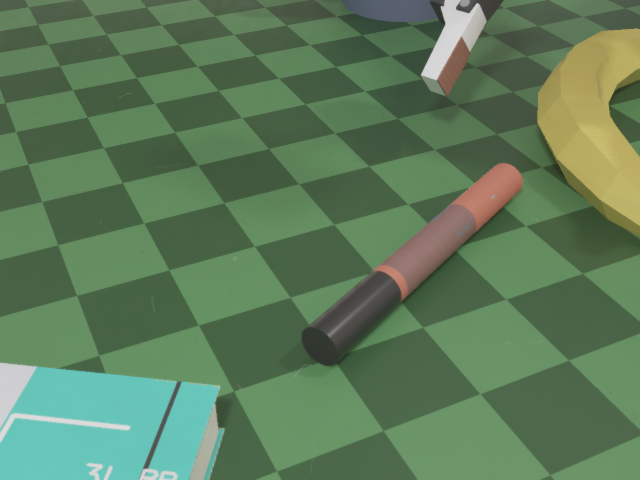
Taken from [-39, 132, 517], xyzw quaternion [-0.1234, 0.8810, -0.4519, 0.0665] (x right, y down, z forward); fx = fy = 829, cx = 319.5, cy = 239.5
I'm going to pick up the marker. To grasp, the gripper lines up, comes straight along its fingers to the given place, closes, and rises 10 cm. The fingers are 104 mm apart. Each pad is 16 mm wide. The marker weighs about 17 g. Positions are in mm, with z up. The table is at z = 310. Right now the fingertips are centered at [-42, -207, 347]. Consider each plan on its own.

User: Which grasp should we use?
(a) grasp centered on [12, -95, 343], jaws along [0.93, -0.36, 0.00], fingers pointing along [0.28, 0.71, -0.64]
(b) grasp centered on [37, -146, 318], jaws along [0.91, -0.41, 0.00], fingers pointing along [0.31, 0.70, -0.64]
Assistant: (b)

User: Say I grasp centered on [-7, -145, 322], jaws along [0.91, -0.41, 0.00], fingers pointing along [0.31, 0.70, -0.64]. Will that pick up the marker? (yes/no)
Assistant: yes

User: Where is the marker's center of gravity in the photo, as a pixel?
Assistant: [425, 252]

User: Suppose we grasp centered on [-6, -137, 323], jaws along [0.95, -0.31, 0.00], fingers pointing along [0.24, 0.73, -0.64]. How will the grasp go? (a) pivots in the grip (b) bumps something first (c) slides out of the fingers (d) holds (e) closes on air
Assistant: d

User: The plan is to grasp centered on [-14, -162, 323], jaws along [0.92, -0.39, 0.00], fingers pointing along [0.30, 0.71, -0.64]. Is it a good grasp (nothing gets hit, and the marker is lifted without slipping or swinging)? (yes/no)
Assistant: yes

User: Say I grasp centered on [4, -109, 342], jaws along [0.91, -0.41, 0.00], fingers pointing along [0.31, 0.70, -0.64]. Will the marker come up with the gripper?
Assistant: No.

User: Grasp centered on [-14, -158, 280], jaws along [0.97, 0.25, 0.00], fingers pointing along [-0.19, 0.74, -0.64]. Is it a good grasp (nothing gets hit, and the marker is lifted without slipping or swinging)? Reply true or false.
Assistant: false

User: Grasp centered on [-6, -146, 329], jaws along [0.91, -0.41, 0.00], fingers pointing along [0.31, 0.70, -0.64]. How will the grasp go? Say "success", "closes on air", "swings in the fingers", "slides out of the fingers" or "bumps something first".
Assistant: slides out of the fingers

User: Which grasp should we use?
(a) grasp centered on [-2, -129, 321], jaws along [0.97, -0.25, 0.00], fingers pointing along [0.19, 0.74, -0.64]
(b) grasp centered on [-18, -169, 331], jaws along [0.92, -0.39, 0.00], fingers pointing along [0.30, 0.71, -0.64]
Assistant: (a)
